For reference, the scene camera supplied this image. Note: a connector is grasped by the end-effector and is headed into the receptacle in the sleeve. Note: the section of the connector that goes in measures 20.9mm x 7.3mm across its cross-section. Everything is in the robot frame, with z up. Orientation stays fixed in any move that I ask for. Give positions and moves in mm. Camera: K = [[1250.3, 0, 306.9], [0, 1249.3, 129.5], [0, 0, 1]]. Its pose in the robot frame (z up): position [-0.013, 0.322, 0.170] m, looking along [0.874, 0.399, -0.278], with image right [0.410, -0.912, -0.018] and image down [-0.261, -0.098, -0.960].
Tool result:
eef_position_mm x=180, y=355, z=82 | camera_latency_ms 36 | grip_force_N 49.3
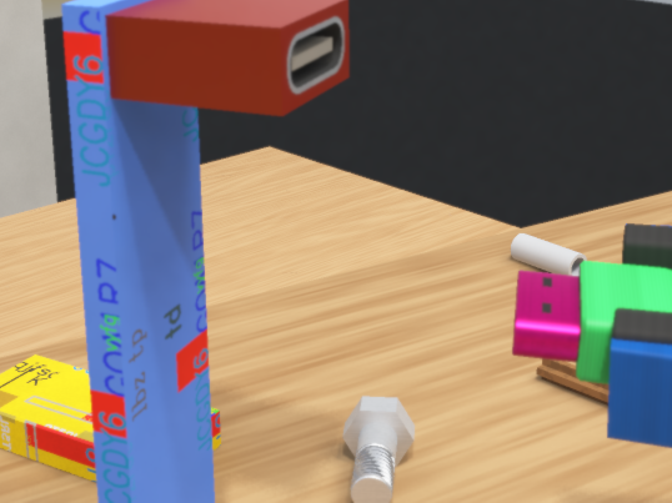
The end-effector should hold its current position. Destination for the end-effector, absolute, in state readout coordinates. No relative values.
x=180, y=355, z=82
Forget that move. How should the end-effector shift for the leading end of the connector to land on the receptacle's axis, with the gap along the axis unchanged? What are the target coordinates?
x=179, y=355, z=123
